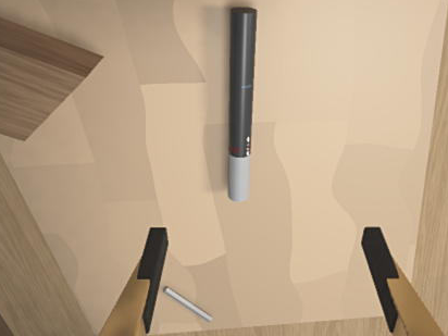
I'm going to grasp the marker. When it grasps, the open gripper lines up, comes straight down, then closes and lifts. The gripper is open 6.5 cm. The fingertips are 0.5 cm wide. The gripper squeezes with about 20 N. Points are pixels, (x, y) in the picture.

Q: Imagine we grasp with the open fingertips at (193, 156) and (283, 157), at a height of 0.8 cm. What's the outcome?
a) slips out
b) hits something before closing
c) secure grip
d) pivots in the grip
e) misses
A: c
